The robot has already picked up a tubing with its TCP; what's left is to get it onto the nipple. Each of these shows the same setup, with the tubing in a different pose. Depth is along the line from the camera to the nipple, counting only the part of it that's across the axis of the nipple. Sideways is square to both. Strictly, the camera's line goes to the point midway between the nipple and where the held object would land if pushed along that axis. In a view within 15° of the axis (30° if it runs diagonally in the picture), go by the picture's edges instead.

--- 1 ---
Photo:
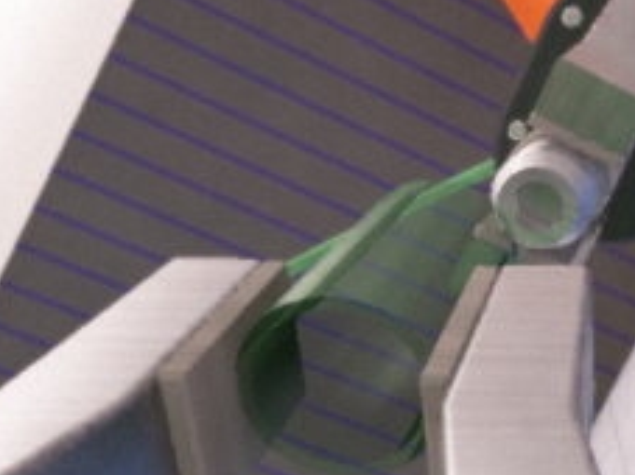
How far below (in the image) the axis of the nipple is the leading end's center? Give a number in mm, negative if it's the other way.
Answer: -0.1
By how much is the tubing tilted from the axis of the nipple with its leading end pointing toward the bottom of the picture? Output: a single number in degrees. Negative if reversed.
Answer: -7
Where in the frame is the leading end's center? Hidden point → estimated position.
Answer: (442,252)

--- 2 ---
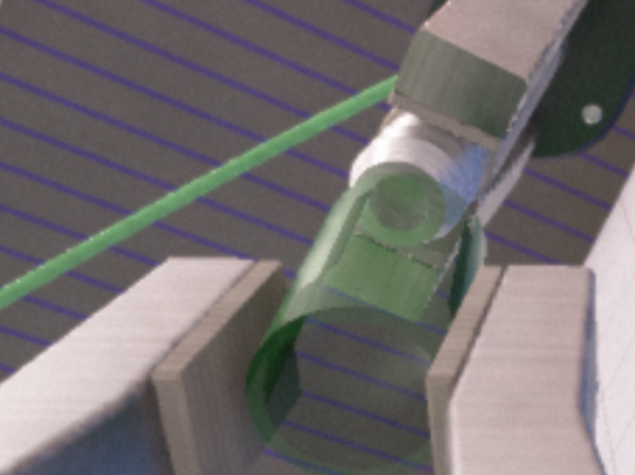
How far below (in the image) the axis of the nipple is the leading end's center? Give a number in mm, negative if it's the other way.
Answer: +1.0
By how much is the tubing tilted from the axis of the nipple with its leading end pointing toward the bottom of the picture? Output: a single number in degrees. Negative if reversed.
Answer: -1
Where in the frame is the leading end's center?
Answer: (406,244)

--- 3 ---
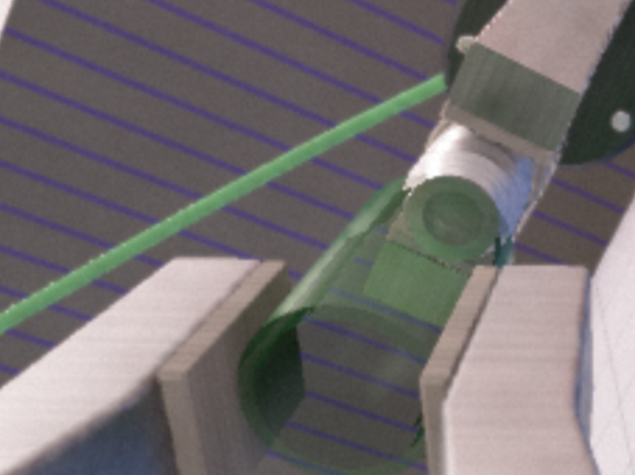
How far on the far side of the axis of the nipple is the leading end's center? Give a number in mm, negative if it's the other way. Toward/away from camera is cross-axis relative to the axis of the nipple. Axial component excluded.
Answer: 0.0
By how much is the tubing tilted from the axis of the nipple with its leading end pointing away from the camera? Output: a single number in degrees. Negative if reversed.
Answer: 0
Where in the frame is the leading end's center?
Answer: (436,245)

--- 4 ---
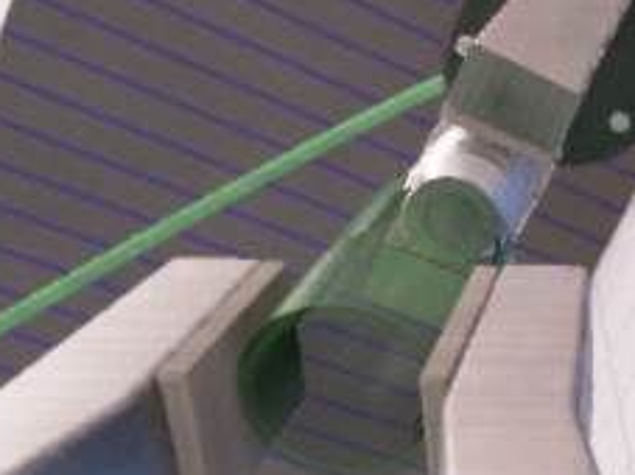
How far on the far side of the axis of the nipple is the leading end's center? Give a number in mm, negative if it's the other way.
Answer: -0.1
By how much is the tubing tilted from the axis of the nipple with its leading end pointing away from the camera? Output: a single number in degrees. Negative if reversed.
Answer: 0
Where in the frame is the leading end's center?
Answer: (436,245)

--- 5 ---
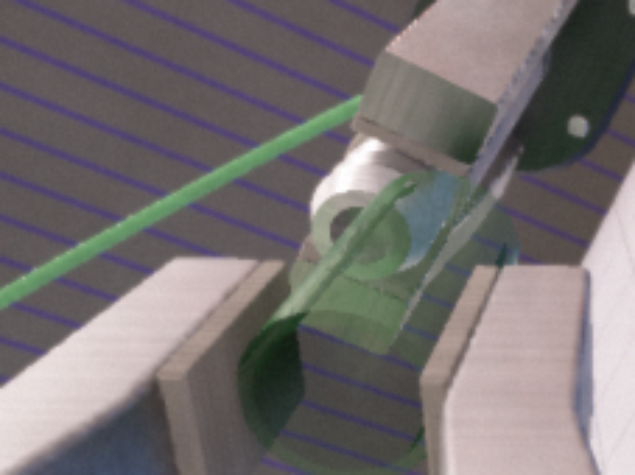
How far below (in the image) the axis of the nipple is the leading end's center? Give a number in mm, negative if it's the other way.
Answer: -0.2
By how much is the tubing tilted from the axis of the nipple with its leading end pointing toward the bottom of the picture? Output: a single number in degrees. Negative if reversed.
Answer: -1
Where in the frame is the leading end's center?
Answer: (441,242)

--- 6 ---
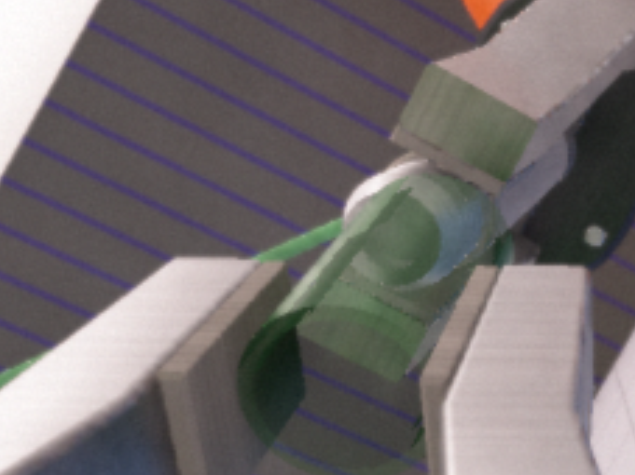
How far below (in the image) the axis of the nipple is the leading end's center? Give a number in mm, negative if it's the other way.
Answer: +0.5
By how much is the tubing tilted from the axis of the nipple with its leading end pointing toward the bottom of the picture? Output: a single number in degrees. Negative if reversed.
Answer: -11
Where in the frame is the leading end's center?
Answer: (436,245)

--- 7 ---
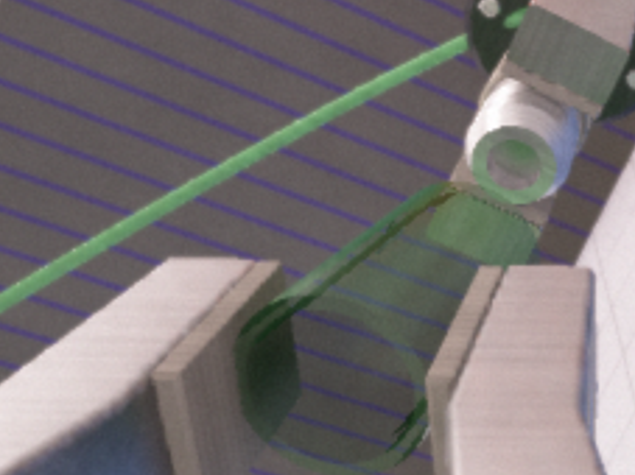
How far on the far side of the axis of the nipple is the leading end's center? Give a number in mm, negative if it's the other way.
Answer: +3.0
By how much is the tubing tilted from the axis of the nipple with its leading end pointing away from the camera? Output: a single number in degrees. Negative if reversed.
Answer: +1
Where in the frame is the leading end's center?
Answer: (465,254)

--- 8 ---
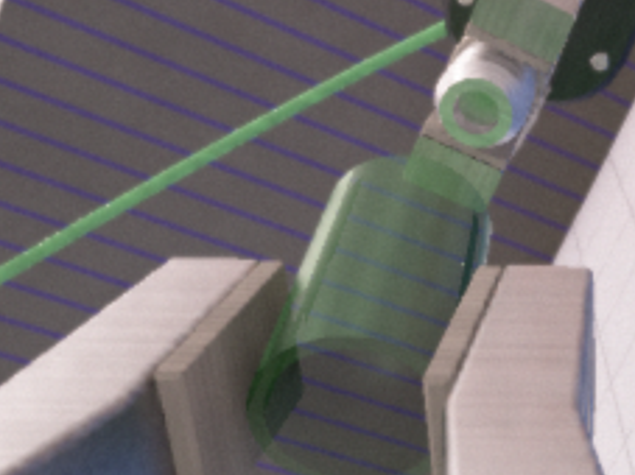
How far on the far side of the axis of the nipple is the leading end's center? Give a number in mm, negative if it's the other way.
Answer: -3.5
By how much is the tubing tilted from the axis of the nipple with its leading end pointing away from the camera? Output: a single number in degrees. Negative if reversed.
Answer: -4
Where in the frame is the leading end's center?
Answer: (410,223)
